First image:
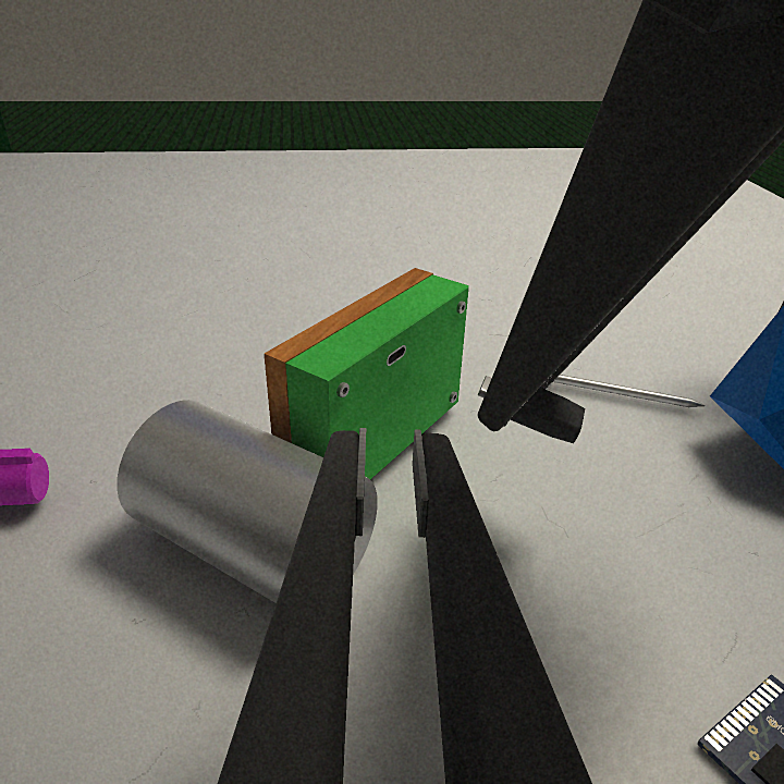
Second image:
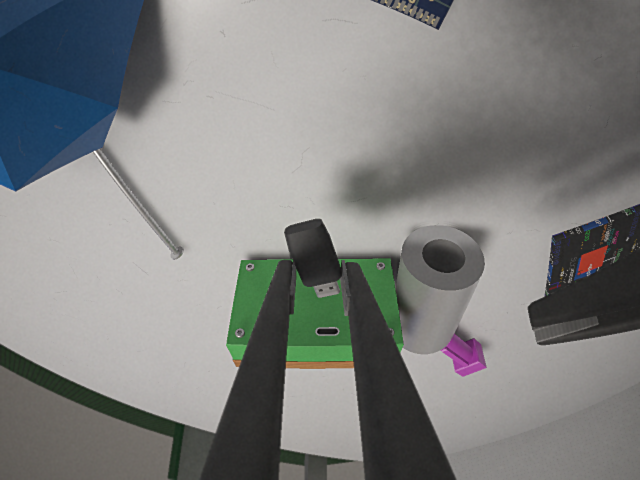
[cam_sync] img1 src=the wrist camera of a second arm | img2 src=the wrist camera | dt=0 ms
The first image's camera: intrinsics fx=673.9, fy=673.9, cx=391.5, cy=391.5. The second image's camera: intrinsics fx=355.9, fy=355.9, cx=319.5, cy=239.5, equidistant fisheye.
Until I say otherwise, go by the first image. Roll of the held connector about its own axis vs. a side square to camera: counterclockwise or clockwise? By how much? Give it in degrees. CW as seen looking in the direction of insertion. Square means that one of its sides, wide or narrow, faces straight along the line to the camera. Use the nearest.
counterclockwise, 36°

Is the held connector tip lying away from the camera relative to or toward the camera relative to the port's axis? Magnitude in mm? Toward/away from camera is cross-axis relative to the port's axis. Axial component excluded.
toward, 1.0 mm

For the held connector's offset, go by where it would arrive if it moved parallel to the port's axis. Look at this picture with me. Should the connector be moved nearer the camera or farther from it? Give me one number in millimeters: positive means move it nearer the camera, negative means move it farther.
-1.0 mm

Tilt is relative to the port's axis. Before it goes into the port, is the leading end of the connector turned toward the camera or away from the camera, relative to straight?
toward

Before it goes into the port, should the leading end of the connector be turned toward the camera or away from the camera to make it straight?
away

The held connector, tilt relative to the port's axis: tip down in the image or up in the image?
up
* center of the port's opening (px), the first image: (396, 355)
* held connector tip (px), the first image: (481, 385)
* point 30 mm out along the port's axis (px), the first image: (487, 389)
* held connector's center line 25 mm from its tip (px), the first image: (568, 421)
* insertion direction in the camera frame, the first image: [-0.82, -0.34, 0.47]
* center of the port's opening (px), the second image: (327, 331)
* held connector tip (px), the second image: (328, 294)
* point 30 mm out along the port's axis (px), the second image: (327, 288)
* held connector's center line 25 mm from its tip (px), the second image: (305, 234)
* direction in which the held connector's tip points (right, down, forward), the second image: [0.29, 0.81, 0.50]
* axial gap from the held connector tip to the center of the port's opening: 28.4 mm
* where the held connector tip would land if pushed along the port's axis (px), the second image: (328, 333)
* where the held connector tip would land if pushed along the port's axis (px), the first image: (395, 352)

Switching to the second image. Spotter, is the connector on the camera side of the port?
Yes

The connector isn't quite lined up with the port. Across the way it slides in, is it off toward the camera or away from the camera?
toward
